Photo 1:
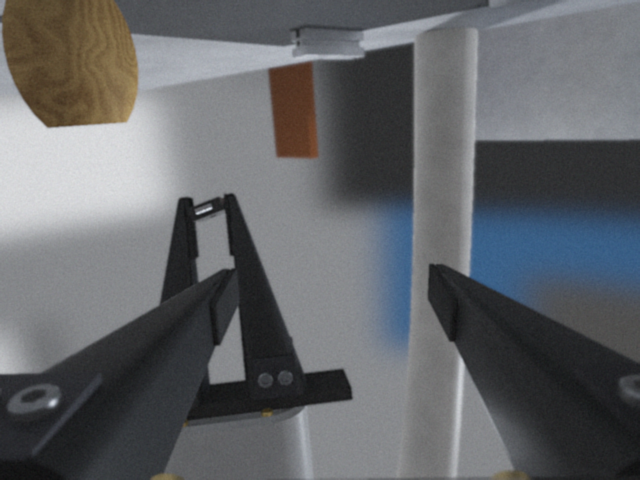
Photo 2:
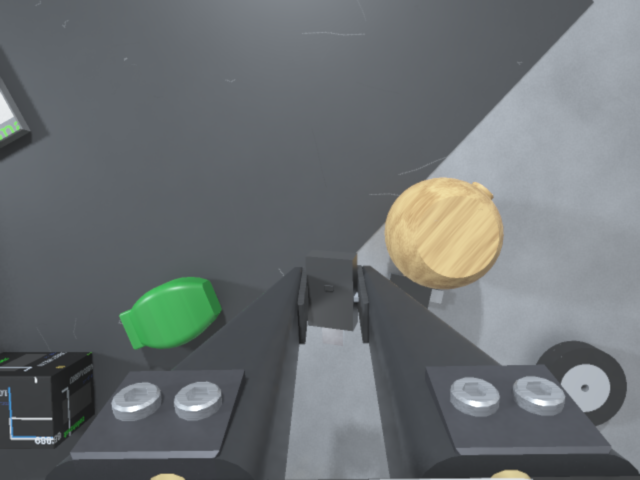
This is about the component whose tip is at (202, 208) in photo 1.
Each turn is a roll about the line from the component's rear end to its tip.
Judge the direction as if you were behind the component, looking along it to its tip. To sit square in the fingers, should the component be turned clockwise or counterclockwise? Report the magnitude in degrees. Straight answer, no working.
Counterclockwise, 17 degrees

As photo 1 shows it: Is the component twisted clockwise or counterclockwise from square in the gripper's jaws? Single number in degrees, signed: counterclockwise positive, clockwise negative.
17

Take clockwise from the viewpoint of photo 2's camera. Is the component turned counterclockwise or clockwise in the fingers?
Clockwise

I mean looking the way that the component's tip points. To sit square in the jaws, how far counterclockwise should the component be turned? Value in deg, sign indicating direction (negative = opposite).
17
